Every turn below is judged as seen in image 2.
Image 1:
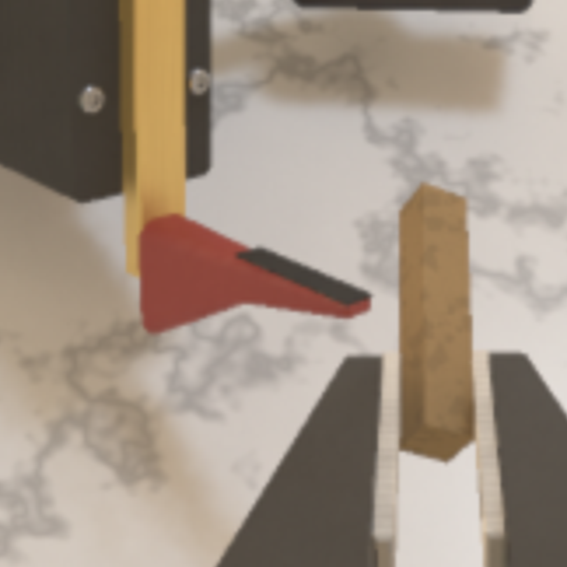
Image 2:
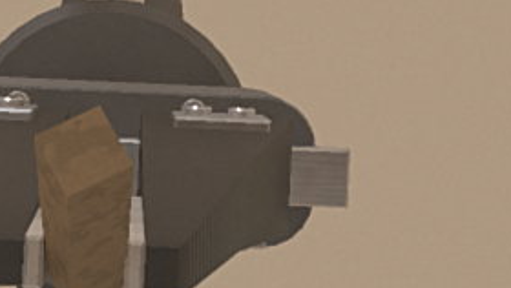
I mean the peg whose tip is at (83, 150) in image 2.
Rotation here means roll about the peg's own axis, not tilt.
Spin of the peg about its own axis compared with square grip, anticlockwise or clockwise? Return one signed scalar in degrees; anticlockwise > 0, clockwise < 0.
30
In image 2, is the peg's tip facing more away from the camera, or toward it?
Toward
